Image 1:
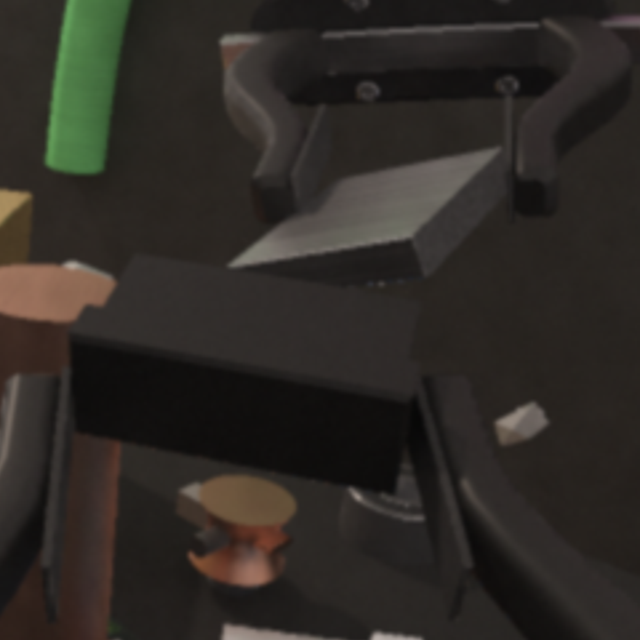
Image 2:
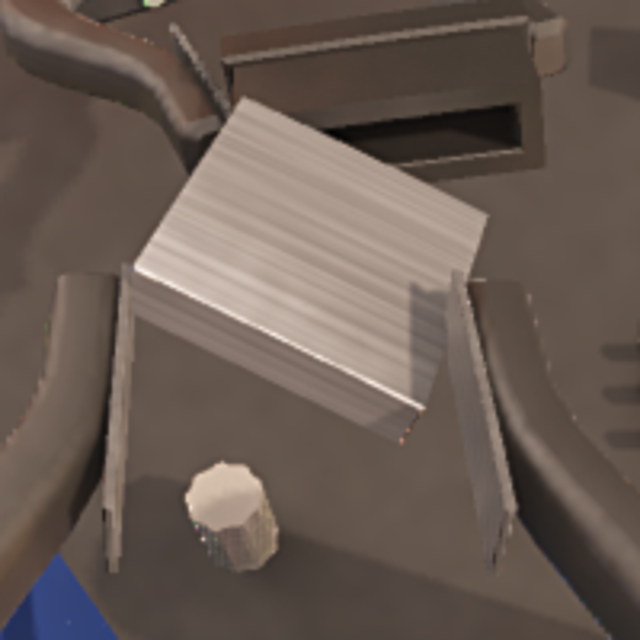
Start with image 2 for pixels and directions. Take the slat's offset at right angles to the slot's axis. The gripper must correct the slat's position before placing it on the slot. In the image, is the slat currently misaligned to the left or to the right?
To the left

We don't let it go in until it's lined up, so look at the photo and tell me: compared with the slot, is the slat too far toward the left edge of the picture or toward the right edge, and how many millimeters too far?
Toward the left edge, 5 mm

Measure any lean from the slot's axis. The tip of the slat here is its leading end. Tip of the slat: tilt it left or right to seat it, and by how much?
Left by 19°

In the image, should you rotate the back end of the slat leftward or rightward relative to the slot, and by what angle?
Rightward, 19°

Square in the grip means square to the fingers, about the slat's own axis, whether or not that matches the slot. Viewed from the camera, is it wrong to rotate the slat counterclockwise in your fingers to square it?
No

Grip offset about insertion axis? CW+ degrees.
+16°

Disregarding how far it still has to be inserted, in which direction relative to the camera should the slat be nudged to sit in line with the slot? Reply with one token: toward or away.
away

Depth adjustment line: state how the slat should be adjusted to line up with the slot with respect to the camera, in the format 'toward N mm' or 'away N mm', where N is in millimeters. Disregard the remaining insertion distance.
away 3 mm

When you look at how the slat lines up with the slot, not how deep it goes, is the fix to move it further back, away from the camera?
Yes

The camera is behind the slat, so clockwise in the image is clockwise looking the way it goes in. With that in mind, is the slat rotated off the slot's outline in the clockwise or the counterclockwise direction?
It's rotated off in the clockwise direction.

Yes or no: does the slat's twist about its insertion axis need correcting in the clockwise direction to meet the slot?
No
